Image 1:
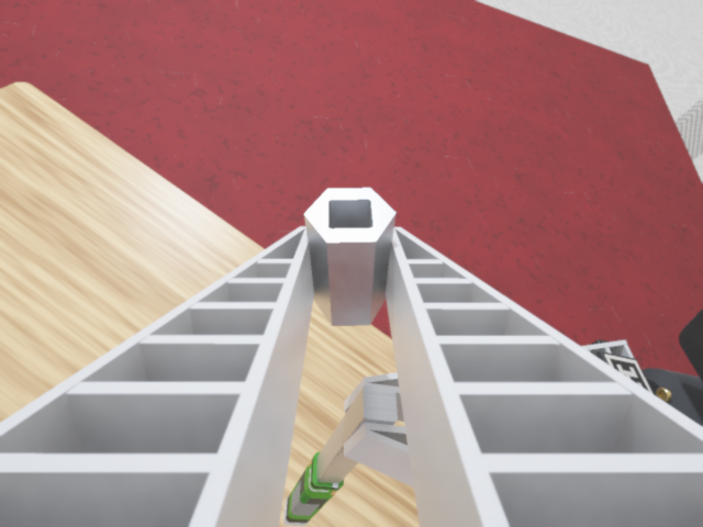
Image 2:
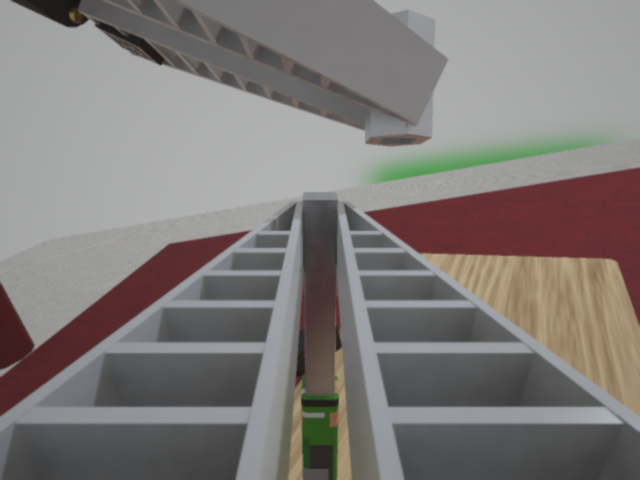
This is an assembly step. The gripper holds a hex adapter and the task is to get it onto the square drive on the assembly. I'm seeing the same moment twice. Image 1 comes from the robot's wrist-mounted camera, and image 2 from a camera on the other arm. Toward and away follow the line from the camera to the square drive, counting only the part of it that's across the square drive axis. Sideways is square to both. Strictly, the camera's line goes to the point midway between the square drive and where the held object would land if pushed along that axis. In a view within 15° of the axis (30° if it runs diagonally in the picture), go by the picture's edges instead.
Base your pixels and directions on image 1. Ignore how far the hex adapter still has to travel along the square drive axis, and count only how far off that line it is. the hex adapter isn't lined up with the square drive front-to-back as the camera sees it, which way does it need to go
forward, toward the camera

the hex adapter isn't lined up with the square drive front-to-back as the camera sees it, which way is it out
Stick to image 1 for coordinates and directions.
back, away from the camera

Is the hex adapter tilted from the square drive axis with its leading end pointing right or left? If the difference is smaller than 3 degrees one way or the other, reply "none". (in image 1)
right

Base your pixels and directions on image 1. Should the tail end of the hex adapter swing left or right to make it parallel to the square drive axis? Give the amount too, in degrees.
right, 12.9 degrees

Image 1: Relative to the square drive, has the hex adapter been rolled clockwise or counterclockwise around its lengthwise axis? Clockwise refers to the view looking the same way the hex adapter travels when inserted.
counterclockwise

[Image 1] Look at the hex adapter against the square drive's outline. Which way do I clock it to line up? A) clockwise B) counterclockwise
A

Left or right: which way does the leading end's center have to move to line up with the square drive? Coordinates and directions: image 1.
right

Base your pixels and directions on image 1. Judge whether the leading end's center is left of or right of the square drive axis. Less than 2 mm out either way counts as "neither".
left
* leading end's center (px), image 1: (349, 299)
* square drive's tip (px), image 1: (380, 402)
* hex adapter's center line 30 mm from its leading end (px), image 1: (350, 219)
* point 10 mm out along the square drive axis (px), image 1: (392, 387)
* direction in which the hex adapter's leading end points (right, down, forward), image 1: [0.00, 0.67, 0.75]
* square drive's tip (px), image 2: (319, 195)
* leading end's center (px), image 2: (397, 141)
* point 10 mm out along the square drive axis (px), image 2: (319, 159)
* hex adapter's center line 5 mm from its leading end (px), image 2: (397, 123)
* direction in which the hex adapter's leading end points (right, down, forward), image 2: [0.00, 1.00, 0.09]
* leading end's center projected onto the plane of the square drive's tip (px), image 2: (394, 187)
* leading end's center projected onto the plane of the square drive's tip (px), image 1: (338, 325)

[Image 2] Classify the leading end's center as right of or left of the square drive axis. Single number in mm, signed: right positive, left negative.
21
